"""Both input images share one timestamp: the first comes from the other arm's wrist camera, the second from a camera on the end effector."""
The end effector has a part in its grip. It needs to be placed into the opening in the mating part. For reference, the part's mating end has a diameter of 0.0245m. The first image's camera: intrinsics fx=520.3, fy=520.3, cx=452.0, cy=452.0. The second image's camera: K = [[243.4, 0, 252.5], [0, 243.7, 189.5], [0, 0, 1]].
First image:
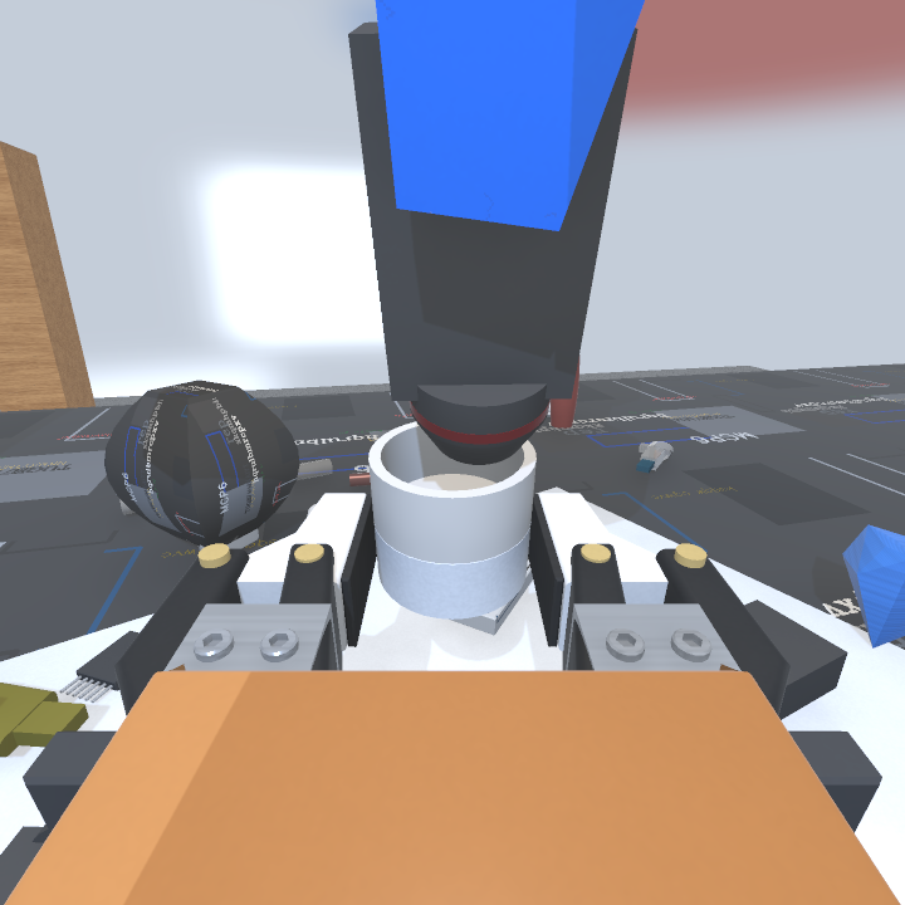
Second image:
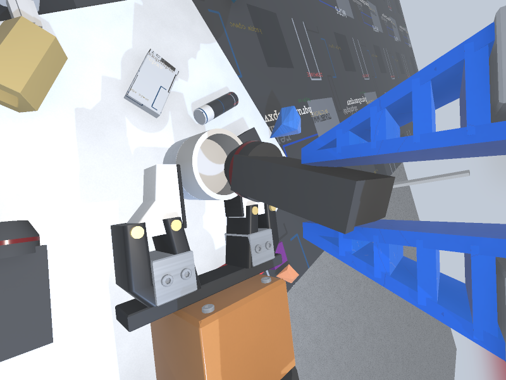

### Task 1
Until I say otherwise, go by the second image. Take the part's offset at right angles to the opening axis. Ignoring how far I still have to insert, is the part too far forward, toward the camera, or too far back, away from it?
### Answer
It's too far back.
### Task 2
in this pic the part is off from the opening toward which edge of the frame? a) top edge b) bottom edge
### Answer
b
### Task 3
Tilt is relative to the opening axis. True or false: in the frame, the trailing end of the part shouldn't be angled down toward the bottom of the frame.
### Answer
True
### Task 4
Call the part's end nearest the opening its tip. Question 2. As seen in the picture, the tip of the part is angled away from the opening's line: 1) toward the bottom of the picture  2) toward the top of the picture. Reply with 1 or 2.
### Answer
2
